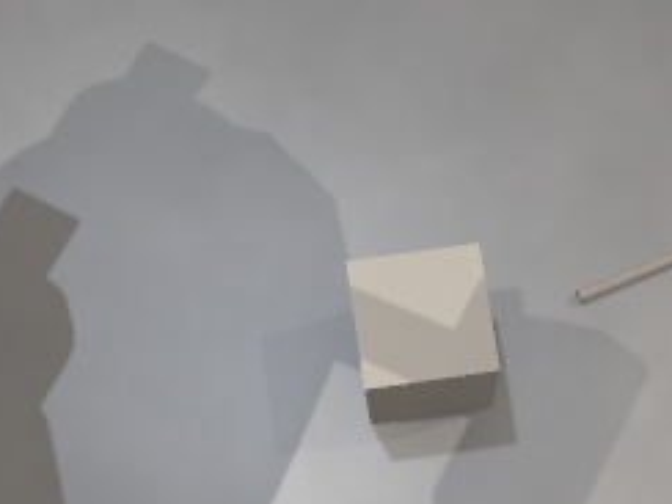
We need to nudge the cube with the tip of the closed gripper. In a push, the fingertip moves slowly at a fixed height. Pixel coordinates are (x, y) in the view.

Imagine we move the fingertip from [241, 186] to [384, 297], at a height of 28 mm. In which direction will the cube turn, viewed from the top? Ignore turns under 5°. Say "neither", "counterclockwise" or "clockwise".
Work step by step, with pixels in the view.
In the view, it goes mostly right.
The center of mass is at [422, 337]. Projected to the push's height, it's at [422, 323].
The push's line passes through the center of mass.
Pushing right, through the center of mass, slides it with almost no turn.
Answer: neither
